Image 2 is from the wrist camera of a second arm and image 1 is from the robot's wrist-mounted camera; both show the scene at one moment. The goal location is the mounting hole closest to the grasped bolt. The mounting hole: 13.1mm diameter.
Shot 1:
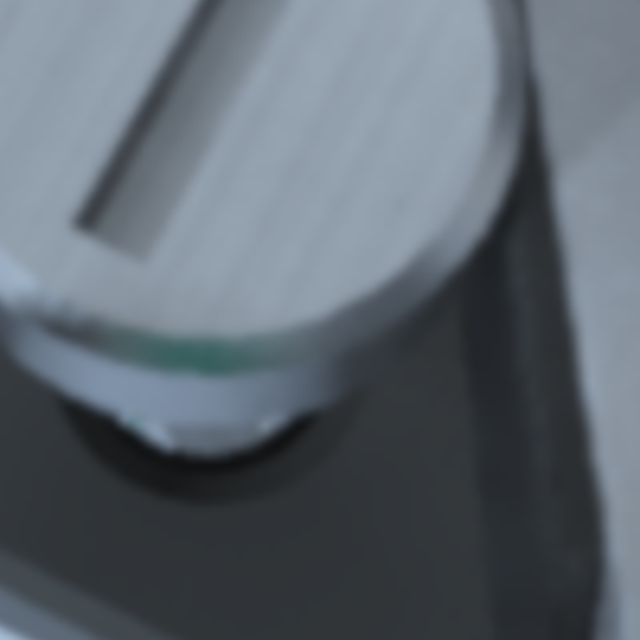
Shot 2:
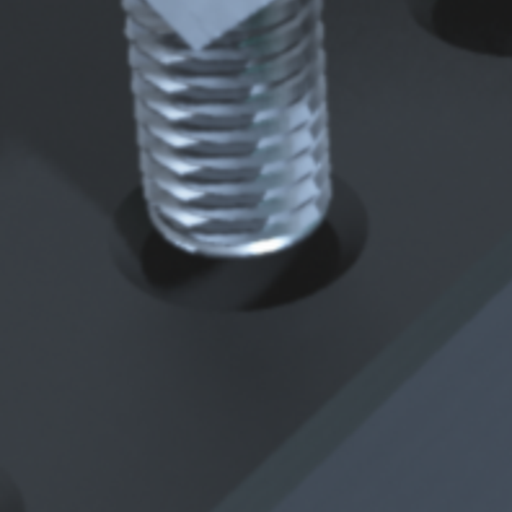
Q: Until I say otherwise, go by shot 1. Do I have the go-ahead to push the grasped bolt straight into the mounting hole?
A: Yes. It's lined up and straight, so push it straight in.
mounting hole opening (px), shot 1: x=210, y=349
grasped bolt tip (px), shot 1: x=206, y=345
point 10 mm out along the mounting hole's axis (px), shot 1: x=211, y=309
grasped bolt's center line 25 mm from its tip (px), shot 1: x=207, y=234
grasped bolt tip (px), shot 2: x=239, y=206
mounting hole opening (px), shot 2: x=238, y=229
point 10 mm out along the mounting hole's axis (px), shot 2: x=227, y=98
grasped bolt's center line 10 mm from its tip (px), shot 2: x=228, y=73
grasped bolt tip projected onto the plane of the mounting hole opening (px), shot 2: x=241, y=232
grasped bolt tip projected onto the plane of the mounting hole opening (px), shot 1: x=205, y=353
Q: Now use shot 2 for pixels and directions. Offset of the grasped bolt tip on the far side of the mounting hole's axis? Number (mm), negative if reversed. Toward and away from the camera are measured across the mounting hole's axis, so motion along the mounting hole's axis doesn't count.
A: -0.3
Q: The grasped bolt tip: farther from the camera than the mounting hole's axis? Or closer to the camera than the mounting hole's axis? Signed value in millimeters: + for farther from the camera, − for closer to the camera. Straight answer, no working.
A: -0.3
